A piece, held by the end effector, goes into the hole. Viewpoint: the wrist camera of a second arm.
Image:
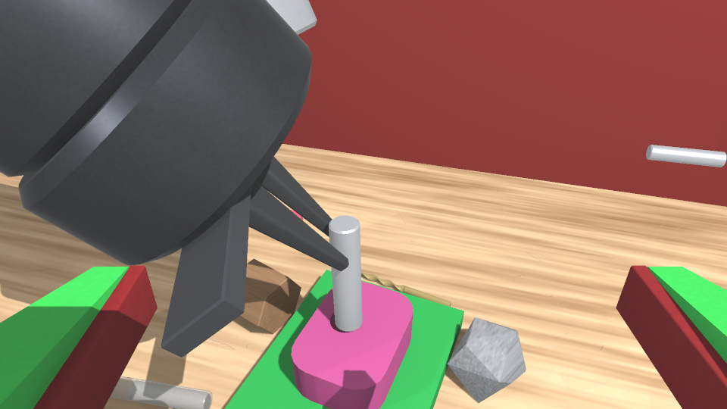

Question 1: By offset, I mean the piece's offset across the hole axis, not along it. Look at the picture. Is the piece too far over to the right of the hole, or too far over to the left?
right
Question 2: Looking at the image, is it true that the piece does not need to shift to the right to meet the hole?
Yes
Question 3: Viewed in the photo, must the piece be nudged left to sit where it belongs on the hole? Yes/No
Yes
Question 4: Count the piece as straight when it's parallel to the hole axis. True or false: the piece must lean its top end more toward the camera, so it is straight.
True
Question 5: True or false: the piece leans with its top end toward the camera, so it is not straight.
False
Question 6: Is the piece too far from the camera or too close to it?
Too close to the camera, by 1 mm.
